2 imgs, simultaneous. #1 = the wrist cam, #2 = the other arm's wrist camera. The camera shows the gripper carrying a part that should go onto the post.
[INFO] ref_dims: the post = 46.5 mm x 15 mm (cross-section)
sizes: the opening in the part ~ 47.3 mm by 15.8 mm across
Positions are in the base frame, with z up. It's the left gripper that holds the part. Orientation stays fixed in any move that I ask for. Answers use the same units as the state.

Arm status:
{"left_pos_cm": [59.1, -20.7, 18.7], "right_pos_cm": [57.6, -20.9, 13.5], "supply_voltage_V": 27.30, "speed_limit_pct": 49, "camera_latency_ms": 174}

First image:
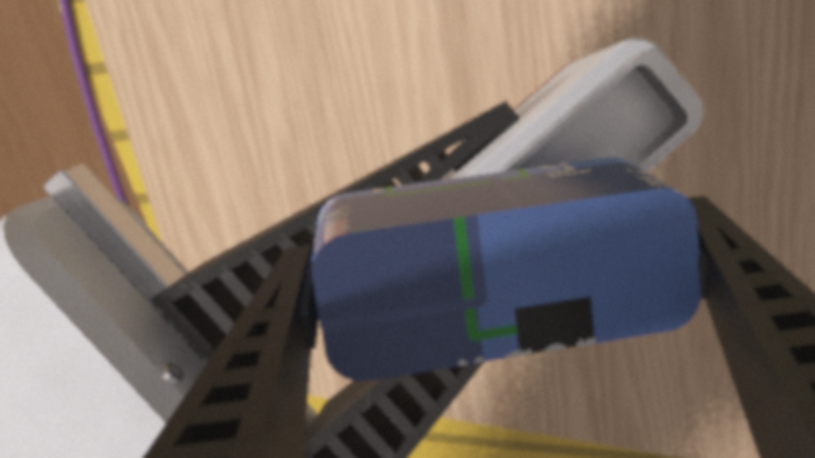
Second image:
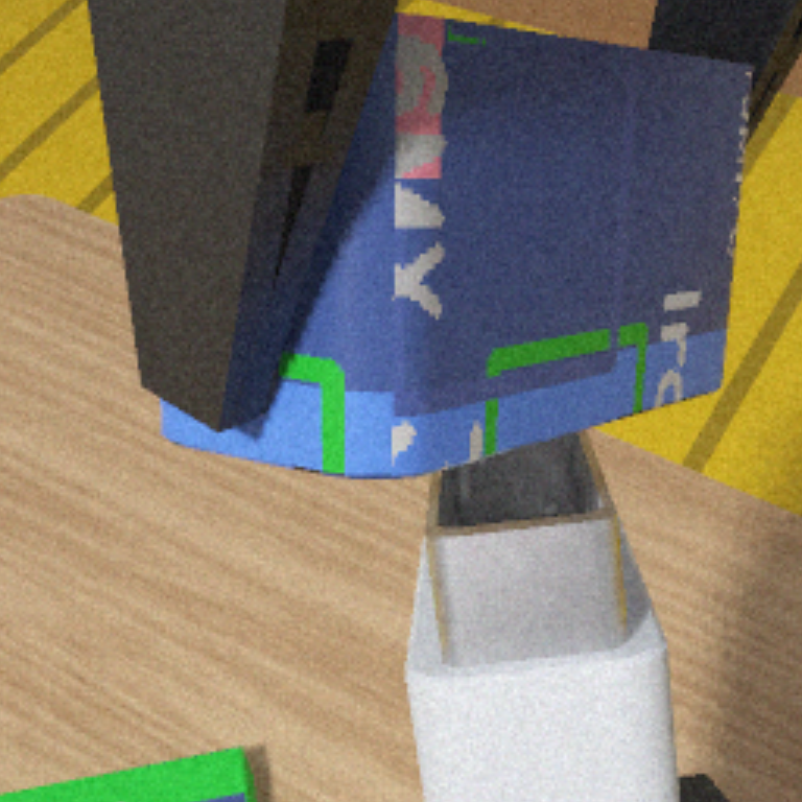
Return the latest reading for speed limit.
49%
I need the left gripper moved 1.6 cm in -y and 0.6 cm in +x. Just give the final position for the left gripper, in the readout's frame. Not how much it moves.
[59.7, -22.3, 18.7]
